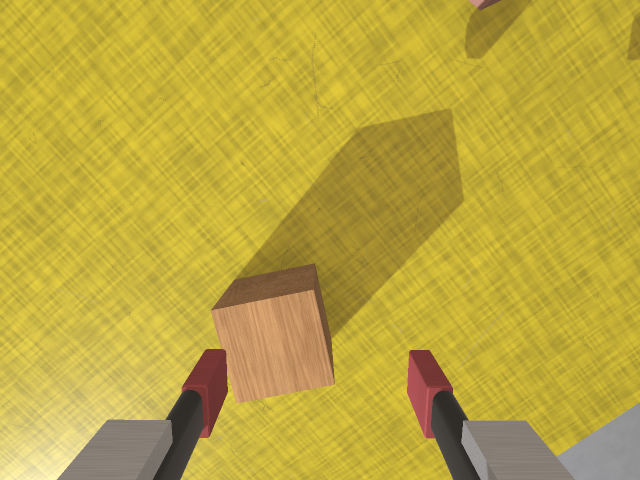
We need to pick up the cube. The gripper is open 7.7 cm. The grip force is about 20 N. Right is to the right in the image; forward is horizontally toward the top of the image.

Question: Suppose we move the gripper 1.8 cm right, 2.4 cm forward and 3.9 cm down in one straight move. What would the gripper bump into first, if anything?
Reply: The cube

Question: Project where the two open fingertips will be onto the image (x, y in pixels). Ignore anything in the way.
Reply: (278, 287) and (427, 288)

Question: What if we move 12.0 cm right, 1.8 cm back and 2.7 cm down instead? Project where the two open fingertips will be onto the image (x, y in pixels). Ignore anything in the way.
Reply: (478, 375) and (629, 376)

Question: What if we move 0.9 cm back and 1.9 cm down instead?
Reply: (237, 368) and (397, 368)

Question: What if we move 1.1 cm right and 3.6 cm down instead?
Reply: (264, 334) and (411, 335)

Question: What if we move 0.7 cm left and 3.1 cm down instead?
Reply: (229, 339) and (380, 339)
